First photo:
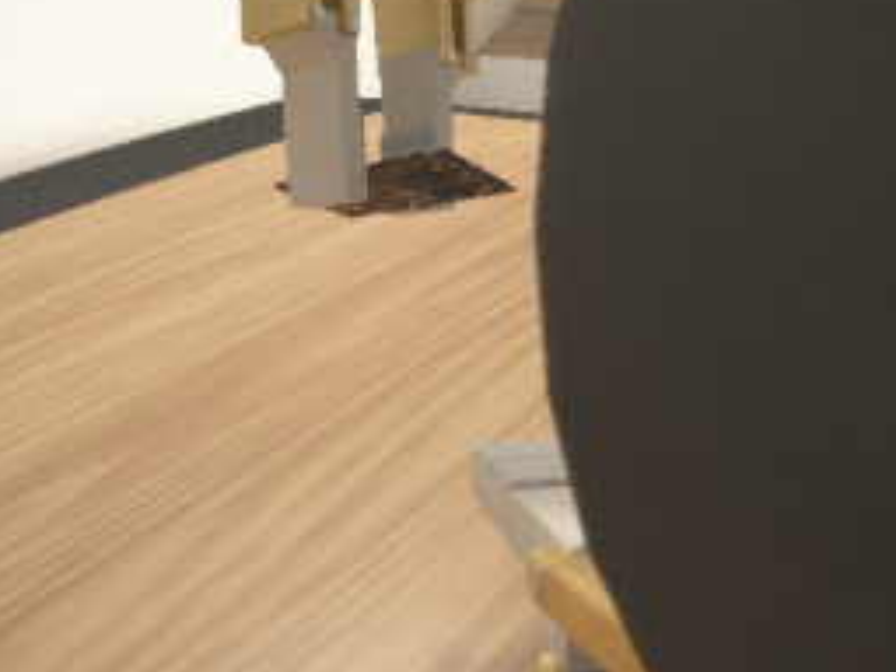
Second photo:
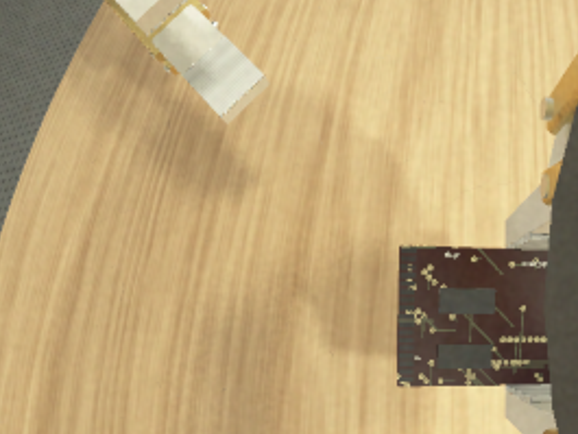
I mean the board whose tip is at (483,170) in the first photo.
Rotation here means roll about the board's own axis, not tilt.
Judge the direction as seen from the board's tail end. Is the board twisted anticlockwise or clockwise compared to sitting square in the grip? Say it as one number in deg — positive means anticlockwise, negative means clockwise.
13
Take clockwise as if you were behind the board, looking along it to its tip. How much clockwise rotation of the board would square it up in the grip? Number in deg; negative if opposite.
13
